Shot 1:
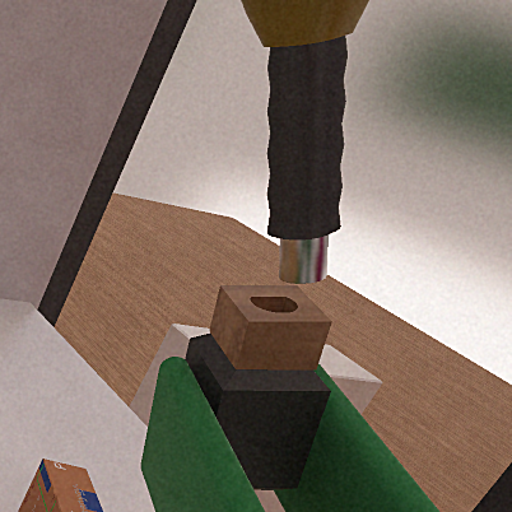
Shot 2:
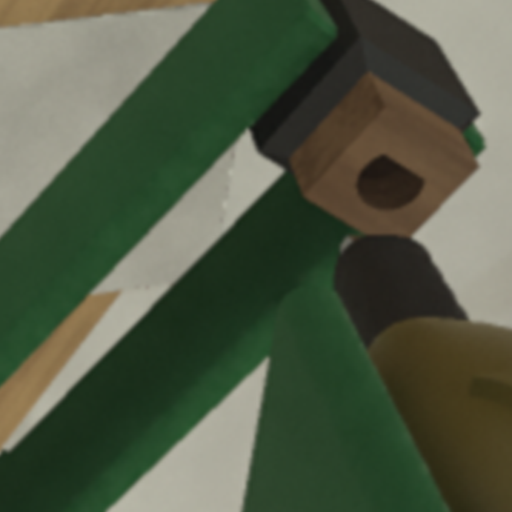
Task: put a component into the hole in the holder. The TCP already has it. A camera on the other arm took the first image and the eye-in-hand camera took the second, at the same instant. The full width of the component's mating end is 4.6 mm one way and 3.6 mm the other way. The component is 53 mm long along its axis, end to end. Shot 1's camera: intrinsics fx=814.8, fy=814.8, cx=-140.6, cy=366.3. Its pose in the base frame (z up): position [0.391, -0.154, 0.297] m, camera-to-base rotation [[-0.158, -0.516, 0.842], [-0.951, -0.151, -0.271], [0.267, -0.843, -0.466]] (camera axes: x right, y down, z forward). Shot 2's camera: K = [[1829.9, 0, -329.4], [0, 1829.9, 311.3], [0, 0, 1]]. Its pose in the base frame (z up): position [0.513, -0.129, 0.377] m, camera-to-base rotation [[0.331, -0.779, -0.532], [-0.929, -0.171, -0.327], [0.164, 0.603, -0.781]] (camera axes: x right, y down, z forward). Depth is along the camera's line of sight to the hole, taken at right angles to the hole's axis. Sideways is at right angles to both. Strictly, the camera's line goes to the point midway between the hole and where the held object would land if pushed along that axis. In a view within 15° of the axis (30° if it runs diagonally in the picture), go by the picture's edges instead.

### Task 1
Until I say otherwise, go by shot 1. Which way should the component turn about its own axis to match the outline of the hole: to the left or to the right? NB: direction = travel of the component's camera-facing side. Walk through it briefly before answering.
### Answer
Across its tip, its midline runs from [286, 273] to [318, 279]
Matched to the hole, that would run from [294, 271] to [310, 281]
So it's rolled about 31° to the right
Final answer: left
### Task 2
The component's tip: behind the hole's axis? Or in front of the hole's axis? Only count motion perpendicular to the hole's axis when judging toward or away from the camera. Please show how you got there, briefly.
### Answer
Shot 1: tip at [302, 276], hole at [273, 302]
Shot 2: tip at [371, 253], hole at [391, 181]
Let g be the gap along the axis, d the offset away from shot 1's camera, and s the offset to the right in shot 1
s ≈ 2.0 mm
In shot 1 it looks 3.3 mm out along the axis: 0.91 g + 0.41 d = 3.3
In shot 2 it looks -3.3 mm across the axis (right is positive): 1.0 d - 0.01 s = -3.3
Solving: g = 5.1 mm, d = -3.3 mm
Final answer: in front
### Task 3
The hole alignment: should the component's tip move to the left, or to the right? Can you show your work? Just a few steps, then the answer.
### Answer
Tip at [302, 276], hole at [273, 302]
Gap along the axis ≈ 5.1 mm
Pushed straight in, it lands at [289, 318]
Its miss has a component of 19.6 px to the right
Scale that way ≈ 9.97 px/mm
Offset = 19.6 / 9.97 = 2.0 mm
Final answer: left
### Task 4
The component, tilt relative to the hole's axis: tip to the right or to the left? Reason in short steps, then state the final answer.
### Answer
Tip at [302, 276]
20 mm back along its center line: [306, 81]
If it were straight, that would be at [360, 81]
The difference has a component of 53.3 px to the left
At about 11.8 px/mm, that's 53.3 / 11.8 = 4.5 mm
Its rear end leans asin(4.5 / 20) = 13° that way, so its tip points to the right
Final answer: right
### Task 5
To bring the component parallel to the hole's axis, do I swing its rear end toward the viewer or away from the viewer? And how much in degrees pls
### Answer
2 deg toward
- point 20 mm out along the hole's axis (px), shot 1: [324, 125]
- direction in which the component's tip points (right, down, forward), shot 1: [0.19, 0.90, 0.39]
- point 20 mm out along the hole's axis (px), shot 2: [459, 324]
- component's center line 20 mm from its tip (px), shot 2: [421, 349]
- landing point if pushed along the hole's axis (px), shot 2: [357, 220]
